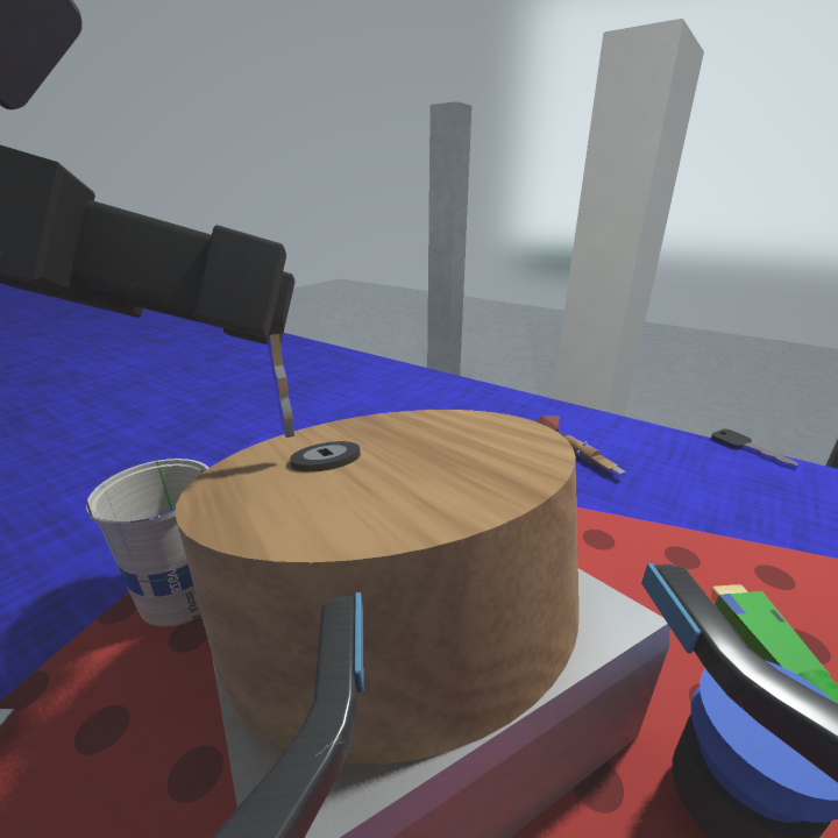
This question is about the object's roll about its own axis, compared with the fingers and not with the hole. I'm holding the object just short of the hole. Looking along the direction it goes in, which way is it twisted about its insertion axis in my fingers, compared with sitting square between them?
Counterclockwise
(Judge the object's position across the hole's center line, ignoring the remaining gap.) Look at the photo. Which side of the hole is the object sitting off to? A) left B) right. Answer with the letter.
A
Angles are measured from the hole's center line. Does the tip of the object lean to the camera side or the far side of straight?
It leans to the far side, by 4.1°.
